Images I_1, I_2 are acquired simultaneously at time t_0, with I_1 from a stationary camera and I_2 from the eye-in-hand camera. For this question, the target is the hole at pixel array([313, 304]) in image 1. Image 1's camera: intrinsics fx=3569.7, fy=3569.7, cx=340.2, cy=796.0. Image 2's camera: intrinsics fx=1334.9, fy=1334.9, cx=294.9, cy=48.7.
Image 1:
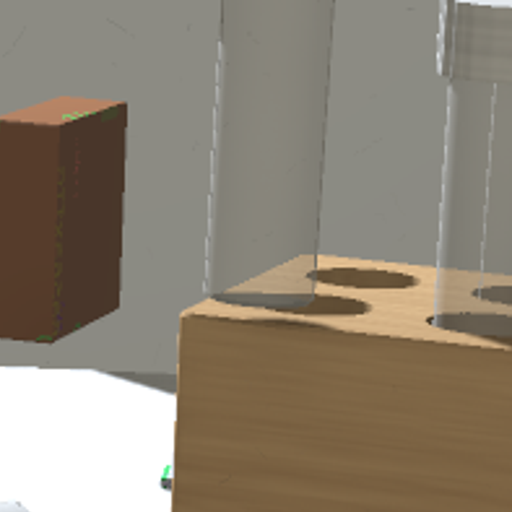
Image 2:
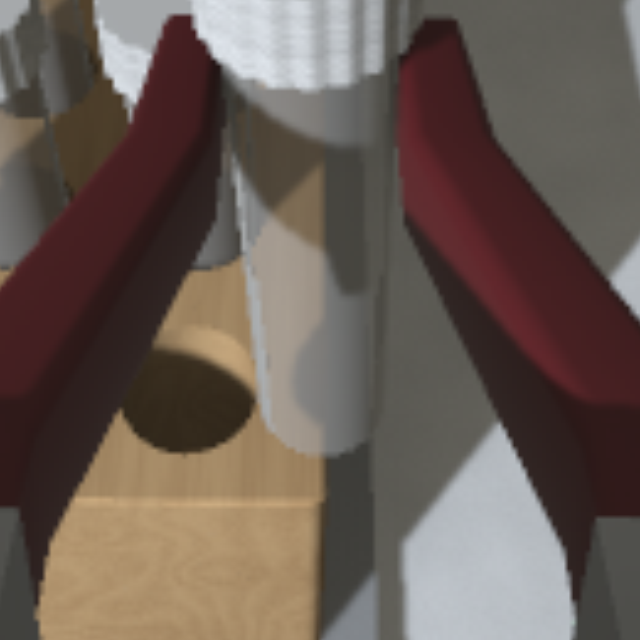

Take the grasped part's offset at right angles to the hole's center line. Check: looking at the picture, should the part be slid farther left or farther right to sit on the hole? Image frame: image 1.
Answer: Farther right

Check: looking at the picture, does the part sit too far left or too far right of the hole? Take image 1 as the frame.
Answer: Too far left

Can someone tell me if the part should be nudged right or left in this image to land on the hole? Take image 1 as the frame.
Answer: It should be nudged right.

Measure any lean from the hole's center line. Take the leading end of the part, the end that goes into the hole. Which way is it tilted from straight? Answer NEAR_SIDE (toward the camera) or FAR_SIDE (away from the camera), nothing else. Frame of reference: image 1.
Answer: NEAR_SIDE

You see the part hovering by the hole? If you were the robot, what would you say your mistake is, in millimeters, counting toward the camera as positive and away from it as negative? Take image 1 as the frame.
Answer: +19.3 mm
